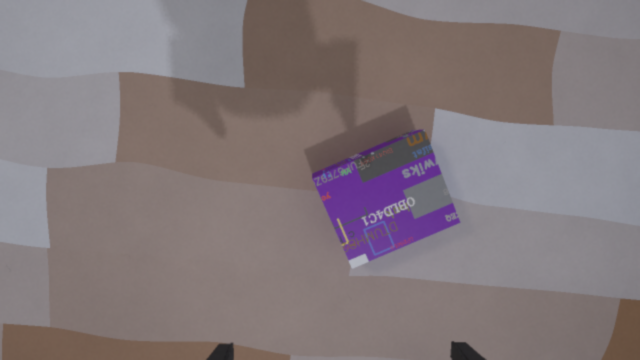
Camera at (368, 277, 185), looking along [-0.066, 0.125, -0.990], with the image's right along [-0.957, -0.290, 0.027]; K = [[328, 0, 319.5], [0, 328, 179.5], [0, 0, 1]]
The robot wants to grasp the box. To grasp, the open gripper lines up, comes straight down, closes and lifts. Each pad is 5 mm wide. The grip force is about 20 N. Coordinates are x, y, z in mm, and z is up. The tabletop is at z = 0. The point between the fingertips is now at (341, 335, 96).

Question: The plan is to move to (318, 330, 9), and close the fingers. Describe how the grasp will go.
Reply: It slips out as the fingers close.

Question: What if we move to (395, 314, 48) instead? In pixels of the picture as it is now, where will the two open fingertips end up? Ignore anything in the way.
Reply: (145, 199) and (298, 200)

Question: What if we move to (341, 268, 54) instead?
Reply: (302, 130) and (463, 132)

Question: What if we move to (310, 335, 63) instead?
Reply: (326, 314) and (485, 314)

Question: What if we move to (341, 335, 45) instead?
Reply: (260, 276) and (403, 276)

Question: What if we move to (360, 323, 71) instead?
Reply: (206, 262) and (384, 262)

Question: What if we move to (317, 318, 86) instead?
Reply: (326, 303) and (523, 303)
